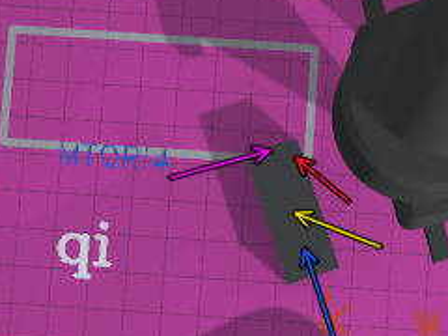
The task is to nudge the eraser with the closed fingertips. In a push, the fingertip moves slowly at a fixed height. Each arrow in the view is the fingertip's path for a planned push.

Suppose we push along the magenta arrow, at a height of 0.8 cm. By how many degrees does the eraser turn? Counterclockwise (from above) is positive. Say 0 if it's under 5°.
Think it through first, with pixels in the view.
The push goes from [170, 177] to [269, 151].
In the view, it goes mostly right.
The center of mass is at [292, 211].
The push's line passes above the center of mass.
Pushing right, above the center of mass, turns it clockwise.
Answer: -21
